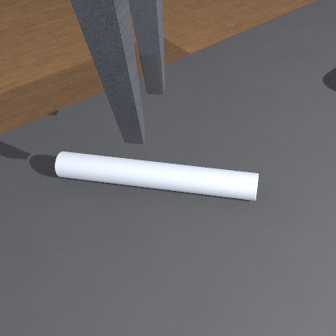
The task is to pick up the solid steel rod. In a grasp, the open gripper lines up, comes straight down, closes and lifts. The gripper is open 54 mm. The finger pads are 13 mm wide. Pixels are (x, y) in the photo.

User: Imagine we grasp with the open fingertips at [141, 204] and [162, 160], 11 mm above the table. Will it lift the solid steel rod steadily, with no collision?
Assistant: Yes
